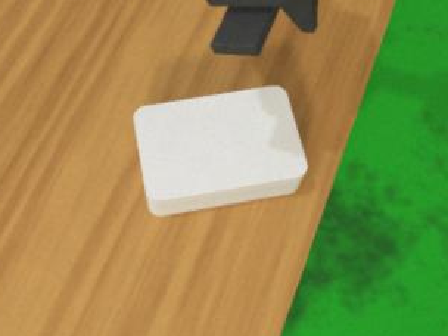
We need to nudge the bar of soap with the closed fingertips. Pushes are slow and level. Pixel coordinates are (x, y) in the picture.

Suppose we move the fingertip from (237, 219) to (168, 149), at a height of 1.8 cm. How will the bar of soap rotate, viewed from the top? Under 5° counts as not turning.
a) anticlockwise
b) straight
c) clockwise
c
